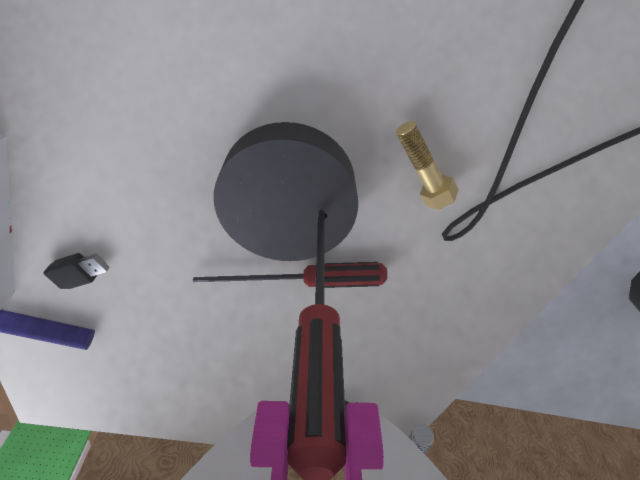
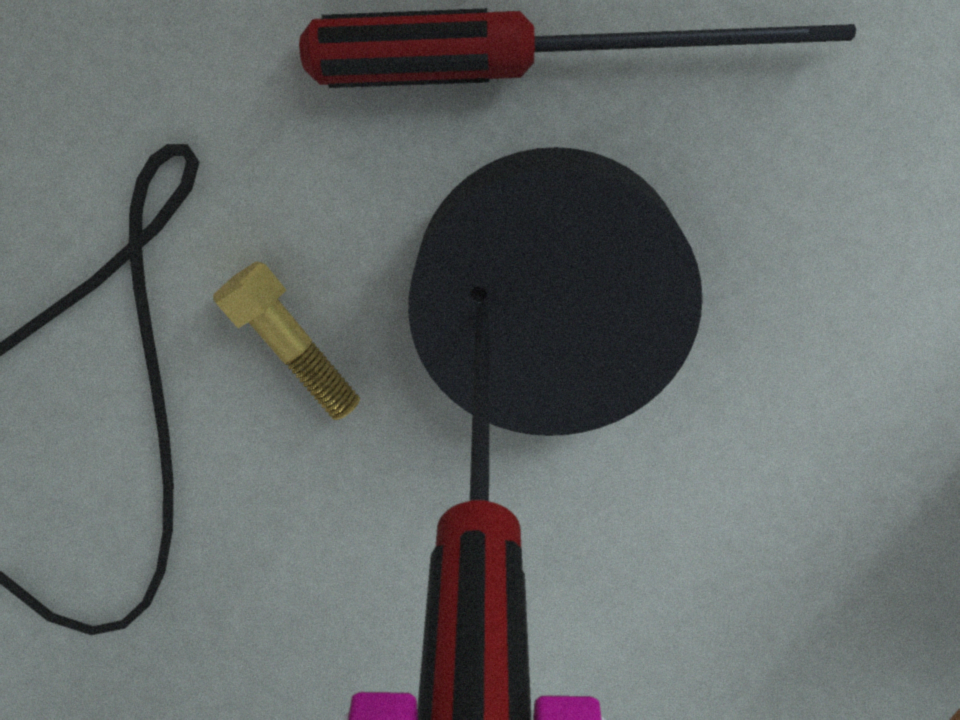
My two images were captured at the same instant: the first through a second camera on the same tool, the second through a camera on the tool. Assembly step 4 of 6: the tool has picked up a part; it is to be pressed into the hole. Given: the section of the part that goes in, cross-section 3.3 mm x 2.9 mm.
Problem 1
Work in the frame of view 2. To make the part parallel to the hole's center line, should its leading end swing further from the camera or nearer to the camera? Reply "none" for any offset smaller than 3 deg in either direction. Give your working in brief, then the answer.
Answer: If it were straight, the part would be seen about 25° from end-on
It's seen about 30° from end-on
Its rear end leans 30 - 25 = 5° further from the camera, so its leading end points nearer to the camera
Final answer: further
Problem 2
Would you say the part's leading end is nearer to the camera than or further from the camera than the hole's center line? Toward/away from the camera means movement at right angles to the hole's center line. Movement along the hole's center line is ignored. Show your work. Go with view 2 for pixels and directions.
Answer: View 2: leading end at [482, 309], hole at [478, 294]
View 1: leading end at [321, 212], hole at [323, 216]
Let g be the gap along the axis, d the offset away from view 2's camera, and s the offset to the right in view 2
s ≈ 1.3 mm
In view 2 it looks 3.4 mm out along the axis: 0.41 g + 0.91 d - 0.01 s = 3.4
In view 1 it looks -1.9 mm out along the axis: 0.58 g - 0.82 d - 0.06 s = -1.9
Solving: g = 1.3 mm, d = 3.2 mm
Final answer: further
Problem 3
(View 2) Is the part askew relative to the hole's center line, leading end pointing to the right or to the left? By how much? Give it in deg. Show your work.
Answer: Leading end at [482, 309]
50 mm back along its center line: [480, 444]
If it were straight, that would be at [476, 425]
The difference has a component of 5.5 px to the right
At about 5.45 px/mm, that's 5.5 / 5.45 = 1.0 mm
Its rear end leans asin(1.0 / 50) = 1° that way, so its leading end points to the left
Final answer: 1 deg left
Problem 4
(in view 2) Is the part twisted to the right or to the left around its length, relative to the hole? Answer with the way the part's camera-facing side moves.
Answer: right
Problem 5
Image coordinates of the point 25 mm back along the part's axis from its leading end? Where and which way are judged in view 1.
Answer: [320, 240]
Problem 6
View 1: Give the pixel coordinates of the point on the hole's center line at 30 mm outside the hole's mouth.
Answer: [324, 255]
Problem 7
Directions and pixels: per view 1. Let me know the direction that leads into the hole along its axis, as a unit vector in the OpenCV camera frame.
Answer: [0.00, -0.63, 0.78]
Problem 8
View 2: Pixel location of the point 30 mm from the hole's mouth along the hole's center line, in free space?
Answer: [474, 354]
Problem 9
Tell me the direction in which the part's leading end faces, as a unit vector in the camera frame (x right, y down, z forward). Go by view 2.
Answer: [0.01, -0.56, 0.83]
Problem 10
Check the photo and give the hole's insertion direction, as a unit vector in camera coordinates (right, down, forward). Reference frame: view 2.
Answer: [0.03, -0.48, 0.88]
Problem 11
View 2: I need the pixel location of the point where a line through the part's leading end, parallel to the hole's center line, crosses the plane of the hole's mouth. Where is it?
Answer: [482, 306]
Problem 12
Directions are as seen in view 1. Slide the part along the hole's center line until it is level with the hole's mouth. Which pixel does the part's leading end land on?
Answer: [321, 210]
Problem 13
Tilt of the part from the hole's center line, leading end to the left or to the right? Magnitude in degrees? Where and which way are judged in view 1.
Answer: 1 deg right
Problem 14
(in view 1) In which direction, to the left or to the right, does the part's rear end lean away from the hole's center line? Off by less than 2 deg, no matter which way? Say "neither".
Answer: neither
